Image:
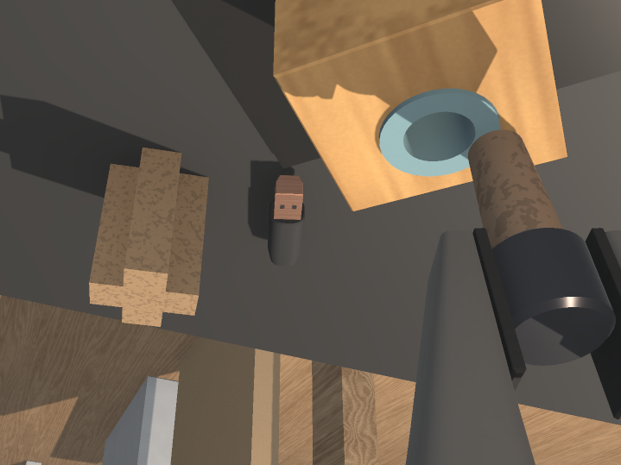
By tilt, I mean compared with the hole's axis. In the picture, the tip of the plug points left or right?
left
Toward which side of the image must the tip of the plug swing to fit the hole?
Right
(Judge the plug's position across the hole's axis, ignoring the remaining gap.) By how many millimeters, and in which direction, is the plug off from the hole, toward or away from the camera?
6 mm away from the camera
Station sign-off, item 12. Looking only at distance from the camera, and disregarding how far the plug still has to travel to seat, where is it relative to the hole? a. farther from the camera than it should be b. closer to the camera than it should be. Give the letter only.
a
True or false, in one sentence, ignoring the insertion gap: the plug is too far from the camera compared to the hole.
True, it is too far from the camera.
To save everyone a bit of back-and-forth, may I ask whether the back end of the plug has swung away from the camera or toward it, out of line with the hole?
Toward
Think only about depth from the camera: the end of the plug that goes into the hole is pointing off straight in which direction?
Away from the camera
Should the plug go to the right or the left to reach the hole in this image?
The left
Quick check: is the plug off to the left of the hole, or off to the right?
It's off to the right.
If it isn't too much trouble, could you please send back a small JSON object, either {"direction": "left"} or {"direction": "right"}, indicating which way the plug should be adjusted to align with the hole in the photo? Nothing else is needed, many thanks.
{"direction": "left"}
